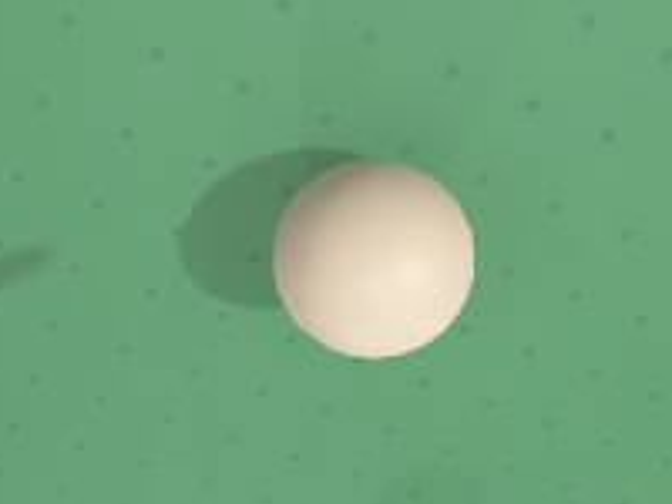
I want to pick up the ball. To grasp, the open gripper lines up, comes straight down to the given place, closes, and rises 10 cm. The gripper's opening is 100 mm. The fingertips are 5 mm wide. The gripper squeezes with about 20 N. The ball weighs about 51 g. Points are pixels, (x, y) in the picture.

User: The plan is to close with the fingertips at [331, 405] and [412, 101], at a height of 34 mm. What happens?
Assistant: It's held firmly, and lifts cleanly.
